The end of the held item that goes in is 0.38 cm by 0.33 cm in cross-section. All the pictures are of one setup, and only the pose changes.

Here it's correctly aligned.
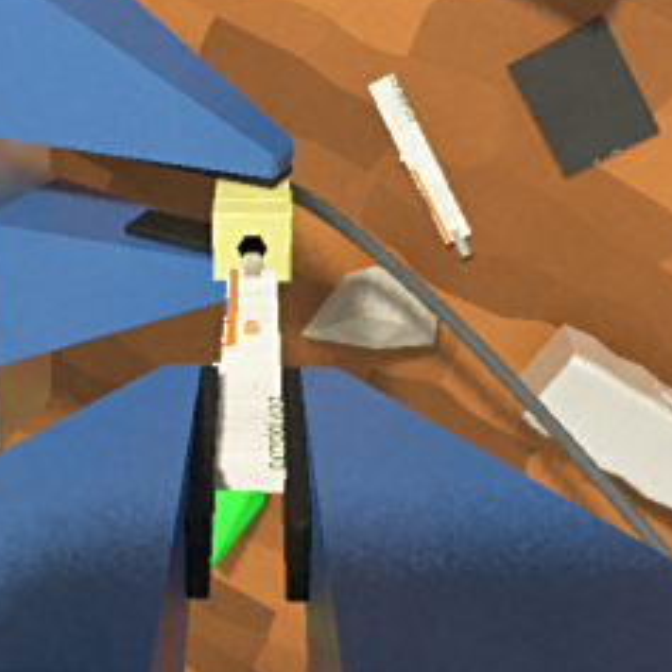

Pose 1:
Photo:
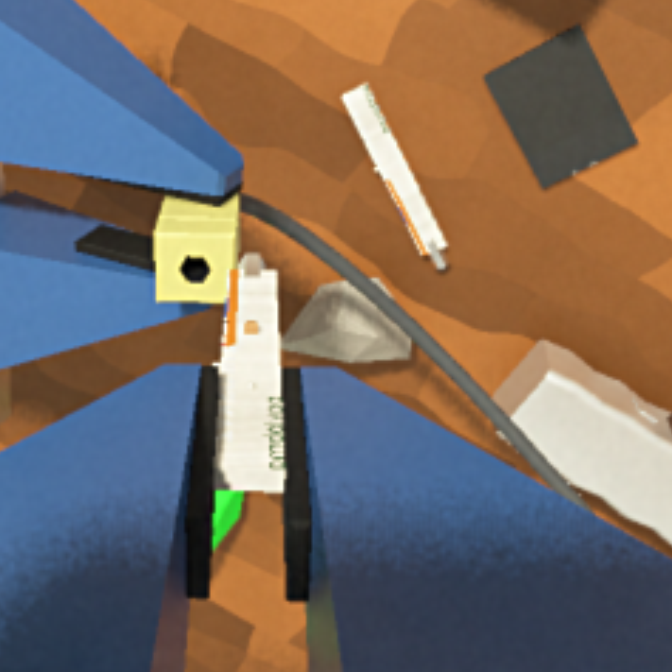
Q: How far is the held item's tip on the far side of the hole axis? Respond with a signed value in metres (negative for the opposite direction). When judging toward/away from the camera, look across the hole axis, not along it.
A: -0.0019
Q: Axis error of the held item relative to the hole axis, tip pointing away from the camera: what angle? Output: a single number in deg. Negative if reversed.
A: 0.1
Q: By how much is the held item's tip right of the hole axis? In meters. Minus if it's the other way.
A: 0.0081
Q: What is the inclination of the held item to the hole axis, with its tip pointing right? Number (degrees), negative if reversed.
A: -0.6

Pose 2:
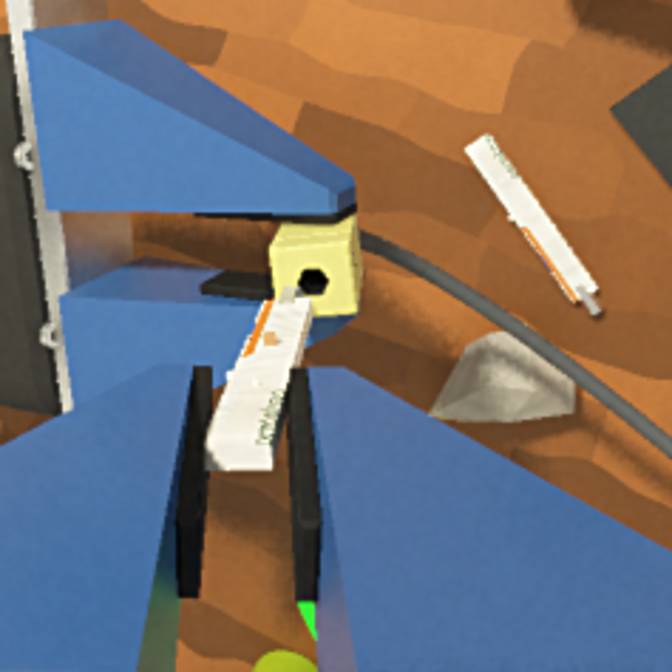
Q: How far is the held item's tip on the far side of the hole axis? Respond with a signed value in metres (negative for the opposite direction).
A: 0.0027
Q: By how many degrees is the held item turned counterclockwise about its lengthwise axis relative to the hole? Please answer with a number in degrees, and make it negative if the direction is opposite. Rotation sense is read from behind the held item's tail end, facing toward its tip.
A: -1.1
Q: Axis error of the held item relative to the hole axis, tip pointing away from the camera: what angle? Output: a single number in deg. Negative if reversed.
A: 0.0
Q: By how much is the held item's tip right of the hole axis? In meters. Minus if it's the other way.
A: -0.0023
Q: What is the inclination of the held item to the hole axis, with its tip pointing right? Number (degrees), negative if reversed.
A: 0.0
